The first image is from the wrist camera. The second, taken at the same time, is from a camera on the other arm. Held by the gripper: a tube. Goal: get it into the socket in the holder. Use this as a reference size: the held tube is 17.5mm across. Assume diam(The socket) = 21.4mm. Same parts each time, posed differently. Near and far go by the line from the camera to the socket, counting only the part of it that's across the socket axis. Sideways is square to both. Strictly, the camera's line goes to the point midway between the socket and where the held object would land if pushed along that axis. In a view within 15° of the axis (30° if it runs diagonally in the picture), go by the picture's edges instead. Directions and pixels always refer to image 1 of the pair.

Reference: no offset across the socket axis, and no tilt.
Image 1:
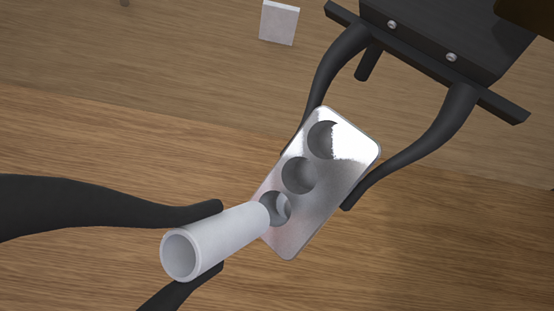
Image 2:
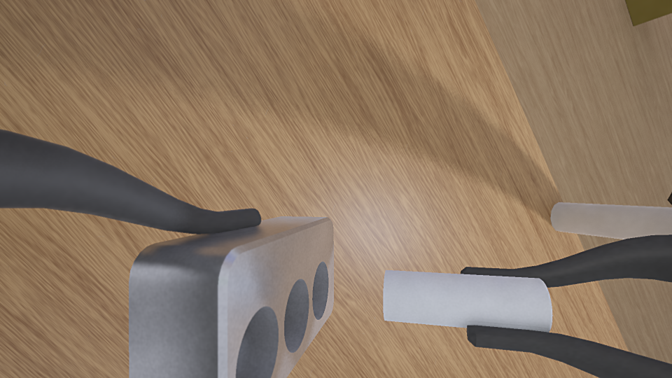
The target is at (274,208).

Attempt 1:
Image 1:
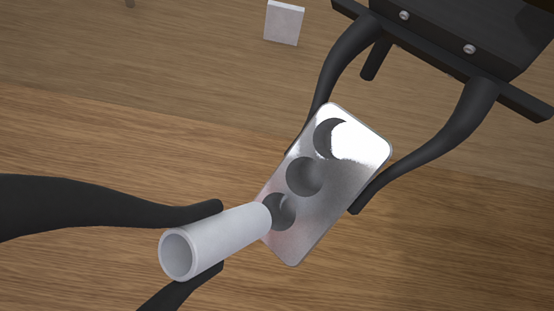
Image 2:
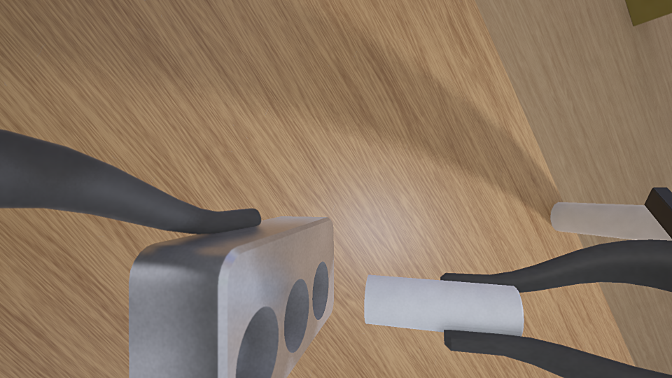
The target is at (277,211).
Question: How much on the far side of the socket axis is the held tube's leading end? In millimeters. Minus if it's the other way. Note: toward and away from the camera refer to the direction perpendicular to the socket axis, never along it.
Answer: 4
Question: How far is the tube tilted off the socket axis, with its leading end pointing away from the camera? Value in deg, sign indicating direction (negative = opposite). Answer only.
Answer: -1
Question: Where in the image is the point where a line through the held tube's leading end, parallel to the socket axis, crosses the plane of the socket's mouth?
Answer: (271,211)

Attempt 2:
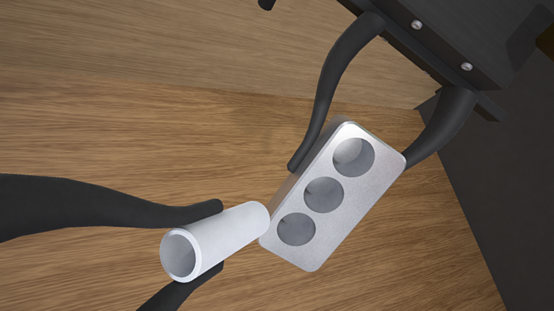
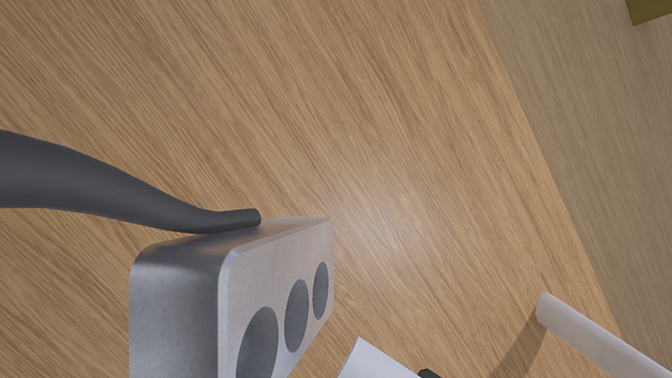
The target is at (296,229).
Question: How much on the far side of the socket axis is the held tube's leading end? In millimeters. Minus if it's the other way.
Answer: -13
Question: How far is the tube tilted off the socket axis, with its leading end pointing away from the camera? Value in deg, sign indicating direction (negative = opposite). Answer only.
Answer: 17
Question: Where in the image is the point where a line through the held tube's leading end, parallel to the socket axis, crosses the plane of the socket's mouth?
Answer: (255,208)
